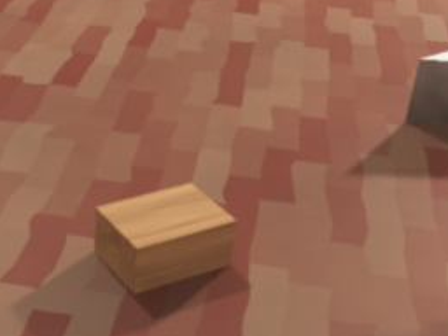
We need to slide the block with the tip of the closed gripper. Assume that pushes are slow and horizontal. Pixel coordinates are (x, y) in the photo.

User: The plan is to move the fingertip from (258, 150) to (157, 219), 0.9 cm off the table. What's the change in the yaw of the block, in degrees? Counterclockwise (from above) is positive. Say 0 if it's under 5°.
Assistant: 24
